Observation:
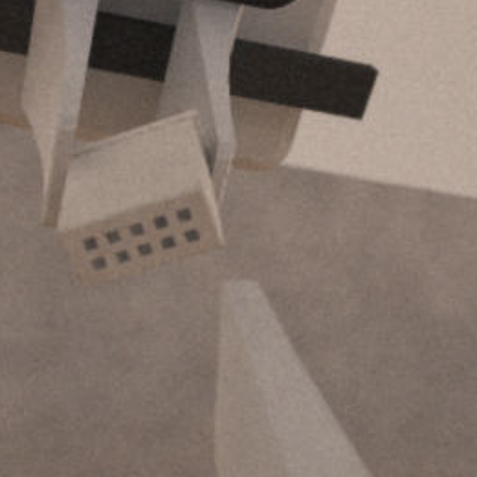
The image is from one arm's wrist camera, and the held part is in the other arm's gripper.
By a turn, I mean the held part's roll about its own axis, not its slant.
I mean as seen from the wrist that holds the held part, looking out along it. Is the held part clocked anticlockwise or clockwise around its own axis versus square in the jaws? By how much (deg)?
31° clockwise

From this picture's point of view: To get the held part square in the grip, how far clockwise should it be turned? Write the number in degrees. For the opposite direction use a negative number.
+31

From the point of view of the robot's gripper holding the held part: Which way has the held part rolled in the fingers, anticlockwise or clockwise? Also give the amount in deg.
31° clockwise

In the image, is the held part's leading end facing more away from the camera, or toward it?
Toward
